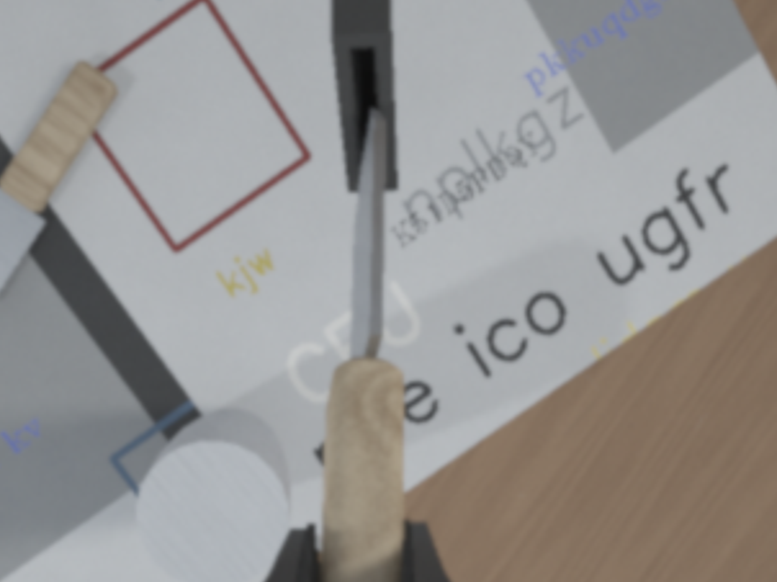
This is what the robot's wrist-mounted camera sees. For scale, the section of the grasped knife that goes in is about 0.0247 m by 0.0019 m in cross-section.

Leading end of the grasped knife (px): x=369, y=140
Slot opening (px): x=367, y=120
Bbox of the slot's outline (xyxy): [350, 49, 382, 181]
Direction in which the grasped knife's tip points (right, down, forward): [0.01, -0.92, 0.39]
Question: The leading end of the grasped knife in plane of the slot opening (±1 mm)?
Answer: Yes
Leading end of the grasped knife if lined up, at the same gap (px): x=367, y=122
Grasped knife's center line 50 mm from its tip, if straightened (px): x=375, y=394
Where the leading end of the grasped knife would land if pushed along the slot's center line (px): x=369, y=139
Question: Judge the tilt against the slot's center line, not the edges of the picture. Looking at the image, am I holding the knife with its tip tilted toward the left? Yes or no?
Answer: No
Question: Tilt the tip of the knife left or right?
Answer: Left
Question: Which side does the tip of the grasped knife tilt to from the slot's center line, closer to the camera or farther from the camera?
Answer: Closer
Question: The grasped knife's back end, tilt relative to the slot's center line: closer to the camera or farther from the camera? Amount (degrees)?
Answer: Farther, 2°
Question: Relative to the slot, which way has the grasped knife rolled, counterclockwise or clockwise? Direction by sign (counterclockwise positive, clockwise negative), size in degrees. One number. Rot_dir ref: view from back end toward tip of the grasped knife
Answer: -11
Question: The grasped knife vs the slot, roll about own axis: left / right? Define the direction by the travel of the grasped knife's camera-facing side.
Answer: Right
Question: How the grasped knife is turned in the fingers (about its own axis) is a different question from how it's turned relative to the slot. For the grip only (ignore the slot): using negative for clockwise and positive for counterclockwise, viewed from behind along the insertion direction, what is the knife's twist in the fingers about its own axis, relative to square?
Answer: -11°
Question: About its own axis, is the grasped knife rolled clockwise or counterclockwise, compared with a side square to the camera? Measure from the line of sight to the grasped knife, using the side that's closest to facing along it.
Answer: Clockwise
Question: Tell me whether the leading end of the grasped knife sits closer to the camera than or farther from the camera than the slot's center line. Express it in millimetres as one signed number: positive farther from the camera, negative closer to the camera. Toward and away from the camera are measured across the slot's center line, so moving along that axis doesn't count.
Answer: 3.9
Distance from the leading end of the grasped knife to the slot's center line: 3.9 mm
